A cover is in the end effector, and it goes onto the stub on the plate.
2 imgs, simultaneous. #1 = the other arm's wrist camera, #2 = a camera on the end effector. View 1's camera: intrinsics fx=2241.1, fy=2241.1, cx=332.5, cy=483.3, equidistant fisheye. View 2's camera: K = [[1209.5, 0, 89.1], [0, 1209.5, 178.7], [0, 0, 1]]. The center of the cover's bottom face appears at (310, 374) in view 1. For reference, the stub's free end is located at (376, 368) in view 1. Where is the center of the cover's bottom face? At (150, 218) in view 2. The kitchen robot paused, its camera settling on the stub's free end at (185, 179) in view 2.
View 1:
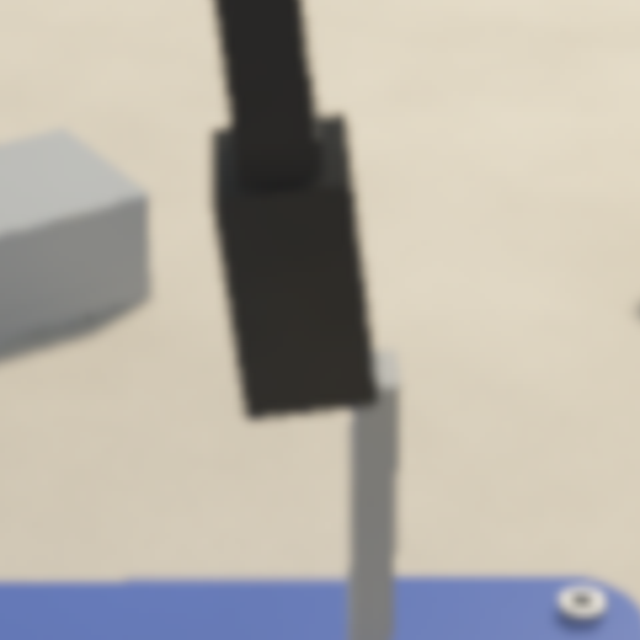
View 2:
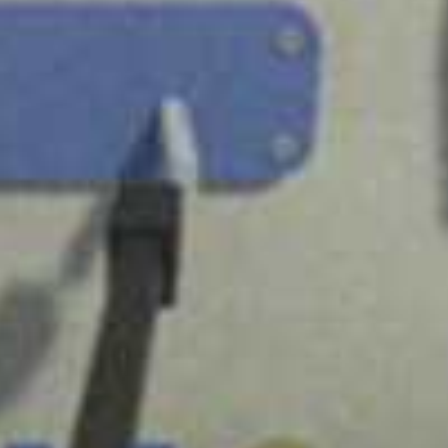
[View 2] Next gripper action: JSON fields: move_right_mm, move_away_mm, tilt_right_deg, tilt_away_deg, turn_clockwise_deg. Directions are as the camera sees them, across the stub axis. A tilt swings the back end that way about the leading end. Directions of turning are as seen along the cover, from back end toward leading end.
{"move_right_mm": 5.7, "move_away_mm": -4.0, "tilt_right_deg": 7, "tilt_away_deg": 1, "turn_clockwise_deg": 0}
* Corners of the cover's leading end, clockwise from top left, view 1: (243, 341), (372, 326), (380, 409), (244, 424)
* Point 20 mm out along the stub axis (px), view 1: (382, 112)
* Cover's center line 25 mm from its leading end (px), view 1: (264, 39)
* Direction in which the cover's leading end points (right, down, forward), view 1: [0.11, 0.83, 0.55]
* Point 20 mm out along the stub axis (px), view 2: (196, 235)
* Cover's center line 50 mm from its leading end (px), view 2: (113, 400)
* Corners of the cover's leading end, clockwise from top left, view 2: (118, 179), (184, 182), (182, 257), (117, 254)
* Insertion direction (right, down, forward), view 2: [0.00, -0.35, 0.94]
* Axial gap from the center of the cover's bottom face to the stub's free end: 2.5 mm
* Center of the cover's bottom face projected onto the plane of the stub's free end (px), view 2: (149, 212)
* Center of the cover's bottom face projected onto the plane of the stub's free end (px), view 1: (309, 404)
